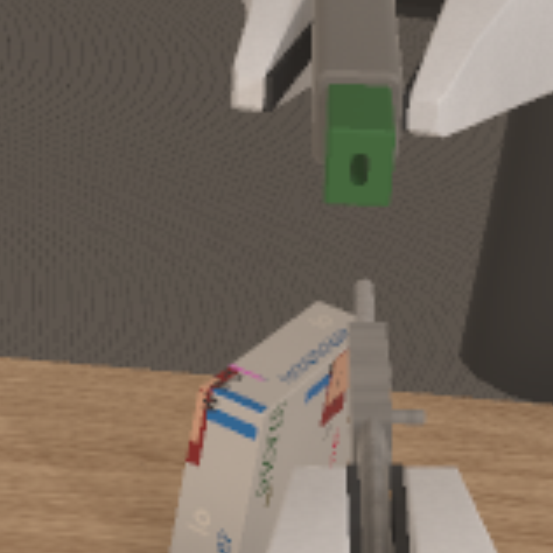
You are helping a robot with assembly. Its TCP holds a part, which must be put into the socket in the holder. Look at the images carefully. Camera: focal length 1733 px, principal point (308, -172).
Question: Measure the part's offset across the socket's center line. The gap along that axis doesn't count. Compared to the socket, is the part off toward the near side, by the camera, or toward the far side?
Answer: Toward the far side, 1.3 mm.
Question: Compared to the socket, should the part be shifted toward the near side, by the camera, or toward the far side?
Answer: Toward the near side, 1.3 mm.
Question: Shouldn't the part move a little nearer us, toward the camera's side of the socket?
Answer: Yes
